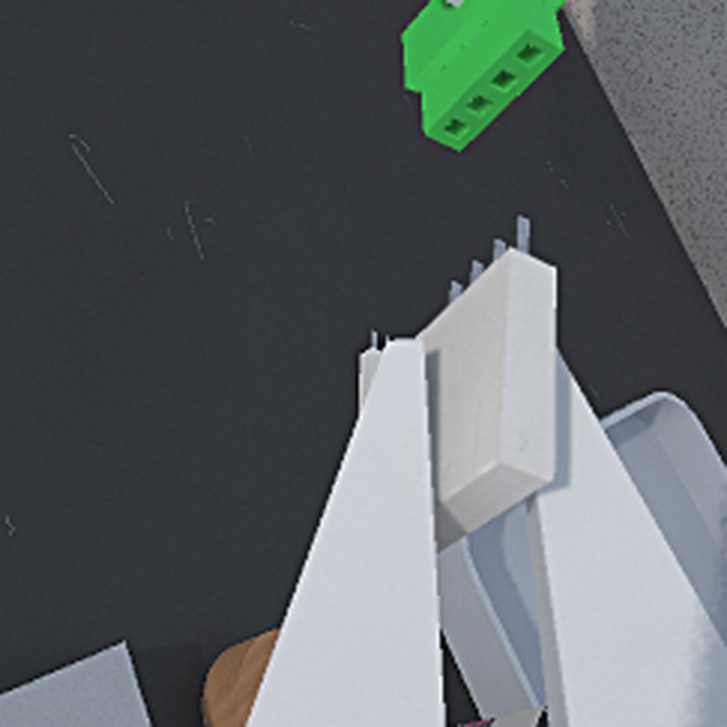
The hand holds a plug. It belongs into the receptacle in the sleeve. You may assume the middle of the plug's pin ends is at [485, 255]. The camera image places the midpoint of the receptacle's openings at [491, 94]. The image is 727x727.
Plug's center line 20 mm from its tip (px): [475, 390]
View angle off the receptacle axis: 42°
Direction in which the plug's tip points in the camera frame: [0.15, -0.70, 0.70]
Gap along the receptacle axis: 19.2 mm
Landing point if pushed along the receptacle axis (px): [472, 146]
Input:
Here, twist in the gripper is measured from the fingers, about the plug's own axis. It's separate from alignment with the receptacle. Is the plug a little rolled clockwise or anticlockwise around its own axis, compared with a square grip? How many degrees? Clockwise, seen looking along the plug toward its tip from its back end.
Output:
Clockwise, 29°
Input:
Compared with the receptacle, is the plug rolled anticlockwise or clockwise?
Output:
Anticlockwise
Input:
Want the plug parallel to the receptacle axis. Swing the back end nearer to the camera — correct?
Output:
No
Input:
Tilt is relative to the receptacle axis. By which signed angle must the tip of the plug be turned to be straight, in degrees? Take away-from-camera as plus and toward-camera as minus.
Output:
-3°
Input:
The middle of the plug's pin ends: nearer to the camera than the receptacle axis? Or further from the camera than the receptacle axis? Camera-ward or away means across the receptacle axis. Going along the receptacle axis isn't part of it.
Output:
Further
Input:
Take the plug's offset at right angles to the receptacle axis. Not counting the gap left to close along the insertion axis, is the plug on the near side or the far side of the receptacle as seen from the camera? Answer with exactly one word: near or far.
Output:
far
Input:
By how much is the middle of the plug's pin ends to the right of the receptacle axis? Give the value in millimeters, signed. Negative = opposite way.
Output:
-3.5
